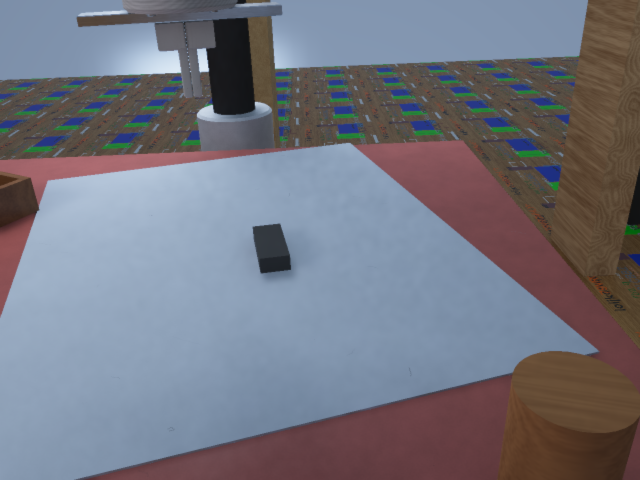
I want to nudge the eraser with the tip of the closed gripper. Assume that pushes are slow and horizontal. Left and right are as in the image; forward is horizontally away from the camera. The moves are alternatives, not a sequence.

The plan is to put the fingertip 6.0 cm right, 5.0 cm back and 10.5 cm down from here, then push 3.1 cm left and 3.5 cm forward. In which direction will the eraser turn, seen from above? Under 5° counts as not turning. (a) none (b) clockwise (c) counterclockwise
b

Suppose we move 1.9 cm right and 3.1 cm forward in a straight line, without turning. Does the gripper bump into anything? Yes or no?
No

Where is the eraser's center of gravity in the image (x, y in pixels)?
[270, 247]

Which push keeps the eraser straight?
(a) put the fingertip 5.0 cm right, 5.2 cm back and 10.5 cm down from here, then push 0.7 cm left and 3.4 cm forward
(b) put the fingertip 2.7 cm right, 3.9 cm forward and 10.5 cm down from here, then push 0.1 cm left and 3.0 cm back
(a)

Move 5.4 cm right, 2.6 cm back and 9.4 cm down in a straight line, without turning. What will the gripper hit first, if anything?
Nothing

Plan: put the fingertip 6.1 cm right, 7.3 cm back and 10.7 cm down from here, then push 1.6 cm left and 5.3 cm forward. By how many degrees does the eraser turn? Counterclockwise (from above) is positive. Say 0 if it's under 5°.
0
